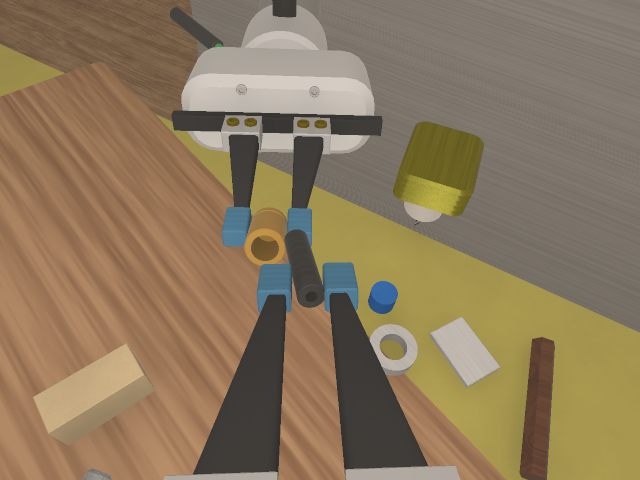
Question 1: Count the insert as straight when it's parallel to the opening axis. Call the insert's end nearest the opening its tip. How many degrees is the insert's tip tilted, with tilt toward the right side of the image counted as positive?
-9°
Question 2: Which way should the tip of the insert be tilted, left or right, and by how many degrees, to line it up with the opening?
Right, 9 degrees
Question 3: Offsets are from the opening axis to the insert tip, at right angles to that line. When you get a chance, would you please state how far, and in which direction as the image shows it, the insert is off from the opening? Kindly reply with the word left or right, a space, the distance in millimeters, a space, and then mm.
right 9.5 mm
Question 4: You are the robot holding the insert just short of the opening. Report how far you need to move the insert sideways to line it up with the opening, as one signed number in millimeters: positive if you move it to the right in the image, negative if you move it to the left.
-9.5 mm
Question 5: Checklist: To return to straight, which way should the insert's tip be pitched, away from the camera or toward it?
The tip should be pitched 7° away from the camera.
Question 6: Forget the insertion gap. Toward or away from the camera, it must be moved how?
Away from the camera
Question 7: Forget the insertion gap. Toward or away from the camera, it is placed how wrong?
Too much toward the camera
